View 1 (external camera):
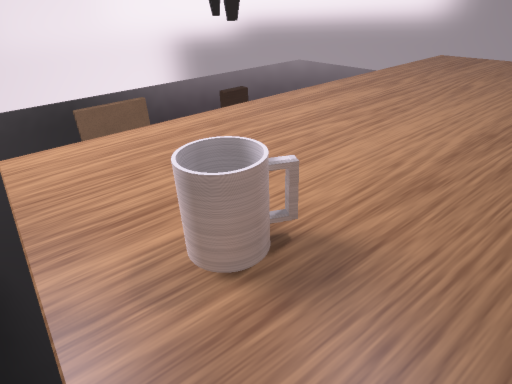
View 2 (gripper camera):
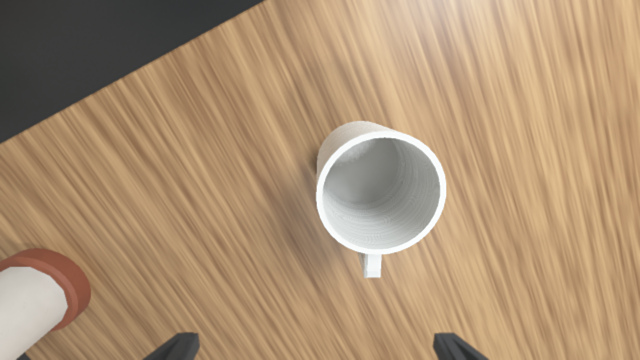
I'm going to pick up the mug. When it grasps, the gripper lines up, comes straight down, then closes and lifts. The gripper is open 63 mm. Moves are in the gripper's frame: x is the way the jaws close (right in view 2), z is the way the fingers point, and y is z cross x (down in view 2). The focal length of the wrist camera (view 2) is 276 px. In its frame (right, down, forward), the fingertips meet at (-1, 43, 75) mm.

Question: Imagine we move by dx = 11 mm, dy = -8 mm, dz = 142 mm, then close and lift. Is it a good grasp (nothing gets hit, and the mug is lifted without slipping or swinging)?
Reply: Yes

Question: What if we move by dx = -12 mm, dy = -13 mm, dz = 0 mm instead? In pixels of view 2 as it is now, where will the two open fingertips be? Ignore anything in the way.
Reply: (147, 299) and (392, 299)
